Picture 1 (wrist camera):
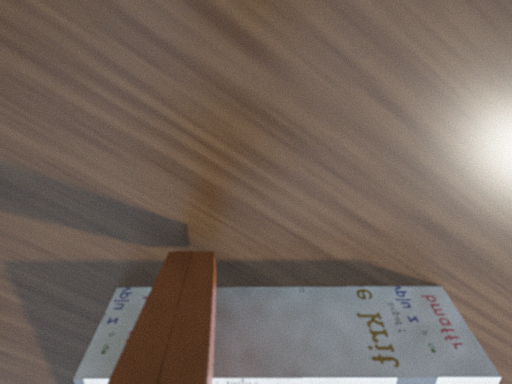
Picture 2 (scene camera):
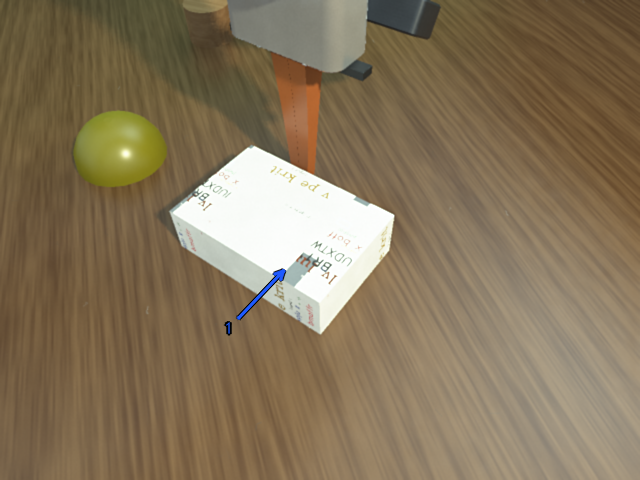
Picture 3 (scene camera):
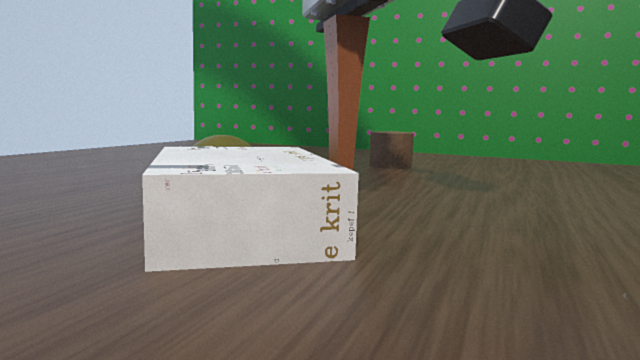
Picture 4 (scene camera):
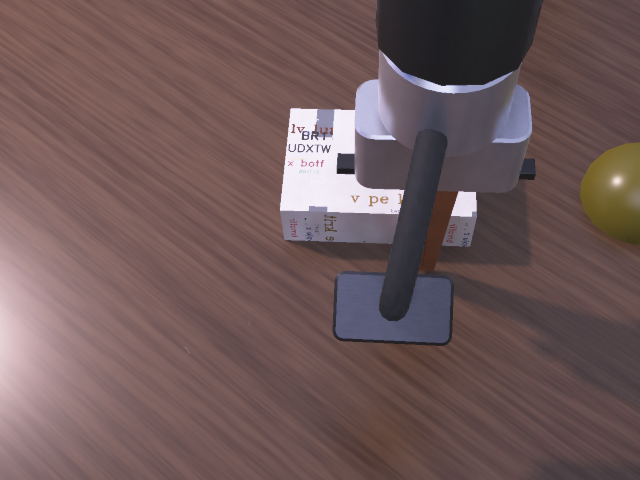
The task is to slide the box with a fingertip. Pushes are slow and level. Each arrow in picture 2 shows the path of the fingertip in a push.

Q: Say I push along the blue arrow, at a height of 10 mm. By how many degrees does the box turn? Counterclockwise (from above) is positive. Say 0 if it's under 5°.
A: 6
